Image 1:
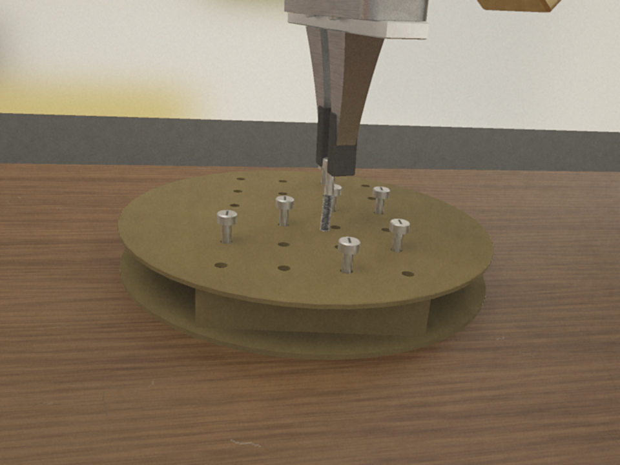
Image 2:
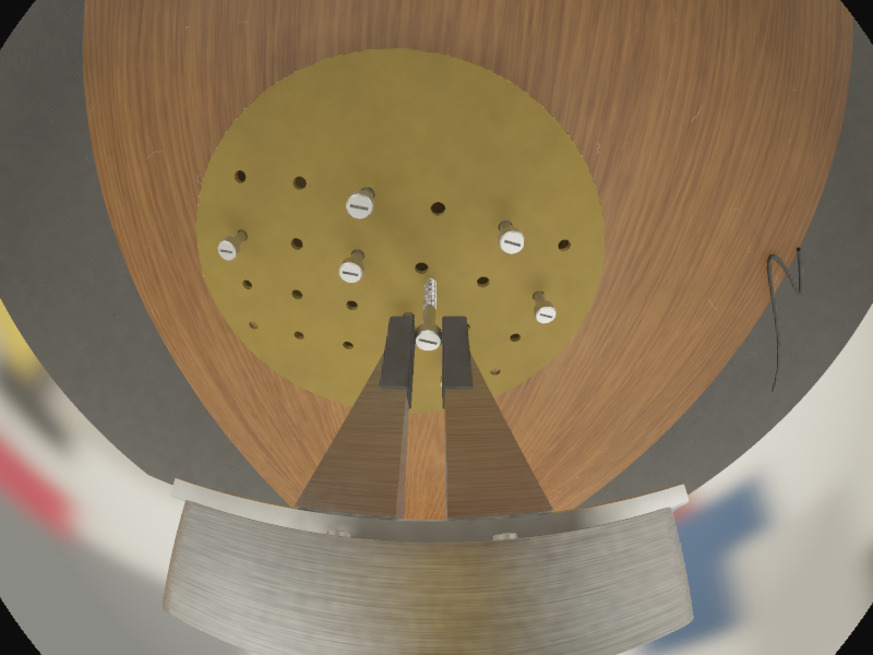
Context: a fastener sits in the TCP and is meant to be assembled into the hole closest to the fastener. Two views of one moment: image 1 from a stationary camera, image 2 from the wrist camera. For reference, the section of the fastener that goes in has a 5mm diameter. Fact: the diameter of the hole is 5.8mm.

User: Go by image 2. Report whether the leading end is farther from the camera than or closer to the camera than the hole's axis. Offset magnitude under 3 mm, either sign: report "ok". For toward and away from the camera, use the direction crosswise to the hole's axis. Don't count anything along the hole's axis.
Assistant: Farther
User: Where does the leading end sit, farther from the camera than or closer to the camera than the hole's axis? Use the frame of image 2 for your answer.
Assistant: Farther
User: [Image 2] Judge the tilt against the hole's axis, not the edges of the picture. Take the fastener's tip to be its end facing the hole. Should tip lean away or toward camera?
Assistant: toward
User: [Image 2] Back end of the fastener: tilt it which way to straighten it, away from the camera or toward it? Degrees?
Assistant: Away from the camera, 1.9°
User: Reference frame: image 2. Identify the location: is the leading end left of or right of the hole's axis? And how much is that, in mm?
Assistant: Right, 4.4 mm
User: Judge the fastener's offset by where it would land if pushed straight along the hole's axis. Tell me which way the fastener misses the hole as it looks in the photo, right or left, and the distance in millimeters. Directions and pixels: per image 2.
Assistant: Right, 4.4 millimeters
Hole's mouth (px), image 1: [335, 227]
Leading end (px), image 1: [324, 230]
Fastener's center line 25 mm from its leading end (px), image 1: [329, 184]
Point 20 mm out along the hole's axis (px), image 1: [338, 191]
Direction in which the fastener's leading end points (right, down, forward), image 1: [-0.10, 0.94, 0.34]
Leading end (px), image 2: [431, 283]
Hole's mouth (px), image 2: [421, 268]
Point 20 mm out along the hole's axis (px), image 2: [419, 295]
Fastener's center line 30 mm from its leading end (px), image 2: [428, 326]
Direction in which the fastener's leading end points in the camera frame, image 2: [0.01, -0.63, 0.78]
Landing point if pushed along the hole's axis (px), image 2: [431, 282]
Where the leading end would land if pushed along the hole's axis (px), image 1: [324, 230]
